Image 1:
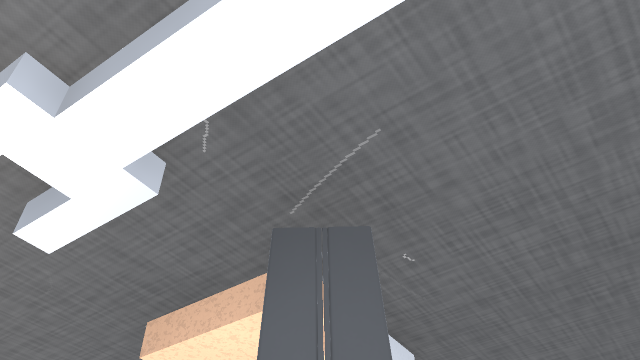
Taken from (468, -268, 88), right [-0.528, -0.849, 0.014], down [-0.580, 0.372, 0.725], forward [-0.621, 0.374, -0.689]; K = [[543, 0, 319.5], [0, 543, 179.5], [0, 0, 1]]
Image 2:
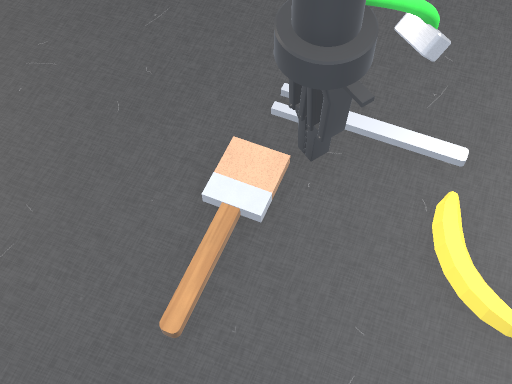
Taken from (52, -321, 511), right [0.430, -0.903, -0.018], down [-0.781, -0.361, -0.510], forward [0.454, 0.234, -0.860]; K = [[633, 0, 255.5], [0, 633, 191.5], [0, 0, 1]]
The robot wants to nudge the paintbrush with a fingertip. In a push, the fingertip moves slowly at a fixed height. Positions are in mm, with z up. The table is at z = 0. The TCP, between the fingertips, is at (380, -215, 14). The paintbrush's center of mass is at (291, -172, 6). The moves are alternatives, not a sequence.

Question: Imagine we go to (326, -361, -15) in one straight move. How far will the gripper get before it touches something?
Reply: About 76 mm

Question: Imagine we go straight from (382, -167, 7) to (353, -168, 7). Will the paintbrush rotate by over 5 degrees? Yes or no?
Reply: No

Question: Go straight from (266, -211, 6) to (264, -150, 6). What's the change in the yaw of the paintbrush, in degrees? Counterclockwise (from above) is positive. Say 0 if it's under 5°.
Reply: -29

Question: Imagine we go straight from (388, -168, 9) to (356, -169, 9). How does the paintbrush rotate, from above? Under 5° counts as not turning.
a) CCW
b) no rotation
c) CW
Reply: b
